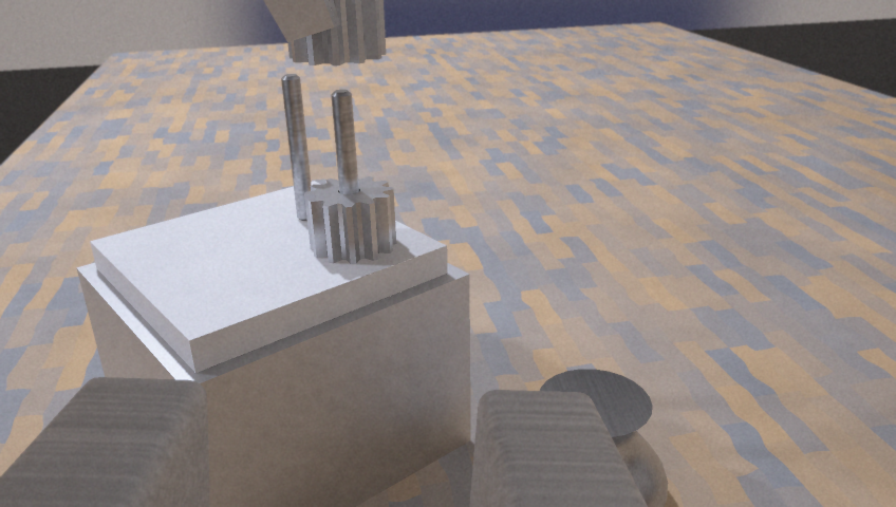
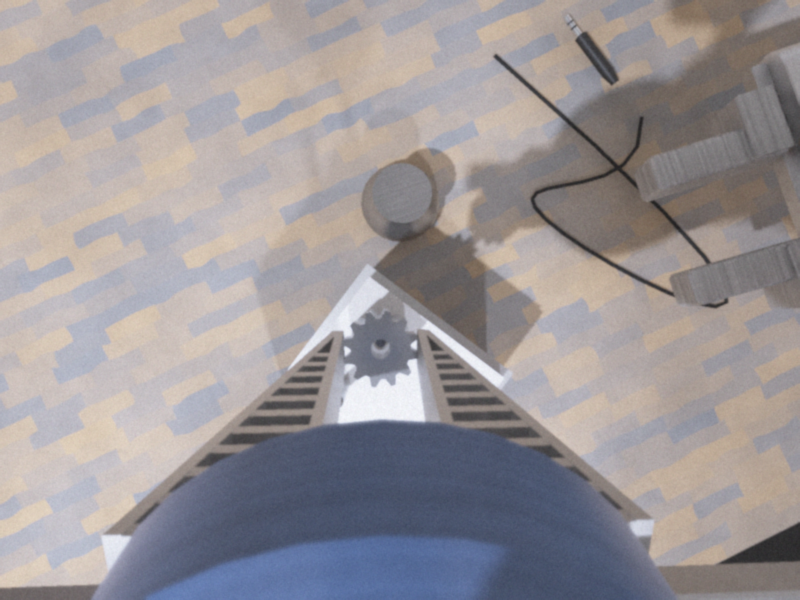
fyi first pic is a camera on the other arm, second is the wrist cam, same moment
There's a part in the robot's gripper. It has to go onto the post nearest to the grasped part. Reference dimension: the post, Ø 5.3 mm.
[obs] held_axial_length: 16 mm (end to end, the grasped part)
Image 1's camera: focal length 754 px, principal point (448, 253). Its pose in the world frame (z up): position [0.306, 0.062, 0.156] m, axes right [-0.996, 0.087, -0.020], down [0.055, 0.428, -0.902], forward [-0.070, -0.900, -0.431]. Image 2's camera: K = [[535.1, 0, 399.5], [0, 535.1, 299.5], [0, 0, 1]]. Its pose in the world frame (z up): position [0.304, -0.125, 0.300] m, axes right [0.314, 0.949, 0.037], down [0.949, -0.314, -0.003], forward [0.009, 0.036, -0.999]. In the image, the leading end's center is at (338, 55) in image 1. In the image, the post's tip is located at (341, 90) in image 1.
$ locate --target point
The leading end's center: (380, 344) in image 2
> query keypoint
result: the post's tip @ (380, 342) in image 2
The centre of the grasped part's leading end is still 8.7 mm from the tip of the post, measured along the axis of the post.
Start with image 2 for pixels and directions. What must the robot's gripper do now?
It's lined up and straight, so slide it straight on.
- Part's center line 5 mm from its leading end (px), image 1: (336, 35)
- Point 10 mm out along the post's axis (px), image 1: (337, 50)
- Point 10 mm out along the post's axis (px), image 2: (380, 345)
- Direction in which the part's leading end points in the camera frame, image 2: [-0.04, 0.00, 1.00]
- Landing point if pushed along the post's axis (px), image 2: (380, 342)
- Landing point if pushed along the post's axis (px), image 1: (341, 90)
